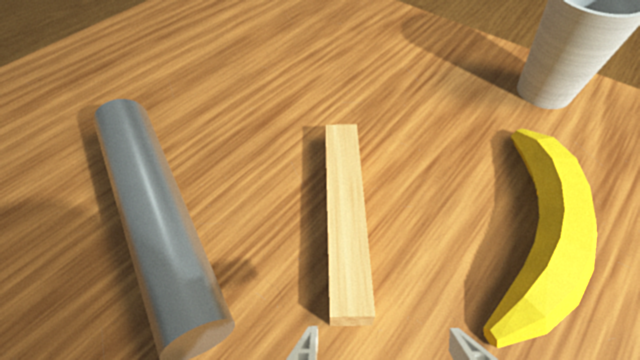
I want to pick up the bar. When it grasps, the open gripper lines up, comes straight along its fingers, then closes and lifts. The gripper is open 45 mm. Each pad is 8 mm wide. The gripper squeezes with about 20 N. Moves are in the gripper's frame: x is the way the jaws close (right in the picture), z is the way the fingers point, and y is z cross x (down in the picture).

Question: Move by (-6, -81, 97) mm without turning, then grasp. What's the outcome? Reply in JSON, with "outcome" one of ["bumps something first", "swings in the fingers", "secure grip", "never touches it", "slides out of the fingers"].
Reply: {"outcome": "never touches it"}

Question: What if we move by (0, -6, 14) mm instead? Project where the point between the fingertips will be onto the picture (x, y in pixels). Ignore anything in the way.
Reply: (377, 303)

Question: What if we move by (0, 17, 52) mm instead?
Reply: (366, 310)

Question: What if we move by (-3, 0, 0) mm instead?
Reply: (374, 338)

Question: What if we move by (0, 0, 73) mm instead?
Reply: (362, 261)
